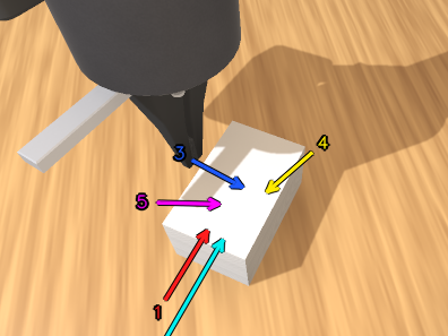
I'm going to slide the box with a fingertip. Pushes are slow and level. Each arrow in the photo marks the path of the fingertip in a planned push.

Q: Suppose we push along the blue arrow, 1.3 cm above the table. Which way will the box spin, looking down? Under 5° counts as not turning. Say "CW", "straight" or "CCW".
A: CW
